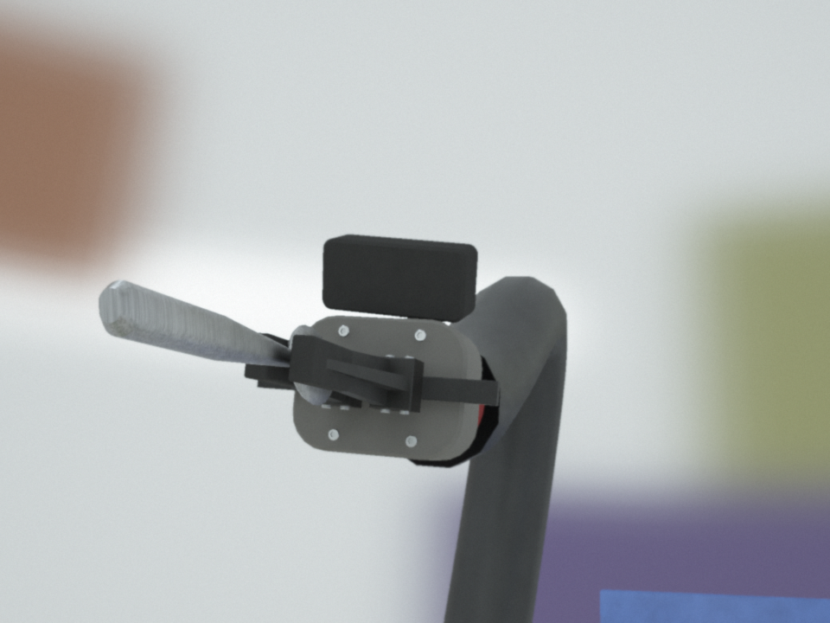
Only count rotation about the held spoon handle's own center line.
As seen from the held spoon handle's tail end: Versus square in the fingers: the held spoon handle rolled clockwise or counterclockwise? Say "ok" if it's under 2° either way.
clockwise
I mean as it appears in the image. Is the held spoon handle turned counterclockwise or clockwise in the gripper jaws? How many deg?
counterclockwise, 12°
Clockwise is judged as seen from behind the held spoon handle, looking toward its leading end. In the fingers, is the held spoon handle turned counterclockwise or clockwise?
clockwise
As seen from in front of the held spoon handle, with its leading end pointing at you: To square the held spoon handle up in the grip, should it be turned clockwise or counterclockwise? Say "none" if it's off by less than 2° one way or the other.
clockwise
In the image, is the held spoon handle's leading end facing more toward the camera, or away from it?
toward
